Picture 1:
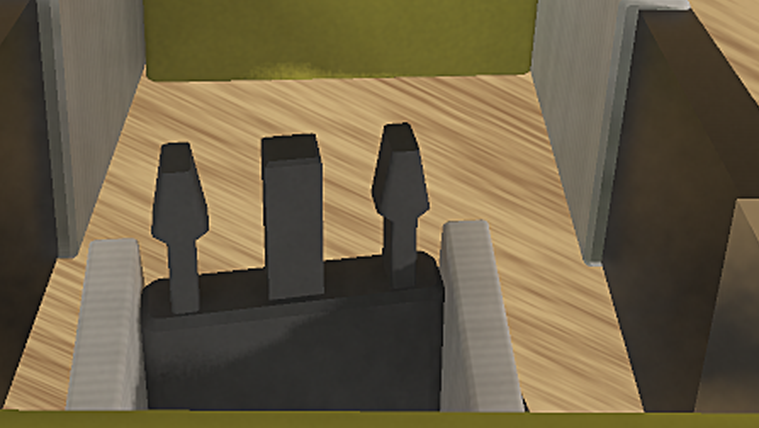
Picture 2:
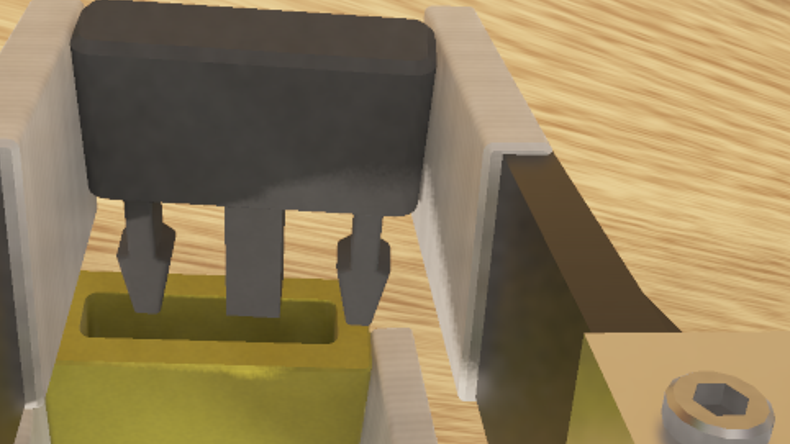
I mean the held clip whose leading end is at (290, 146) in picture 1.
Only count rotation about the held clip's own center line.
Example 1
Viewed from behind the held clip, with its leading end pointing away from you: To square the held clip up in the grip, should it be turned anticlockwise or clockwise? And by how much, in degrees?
5° anticlockwise
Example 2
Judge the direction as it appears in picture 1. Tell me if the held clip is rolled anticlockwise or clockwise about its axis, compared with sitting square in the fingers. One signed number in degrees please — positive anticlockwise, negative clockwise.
+5
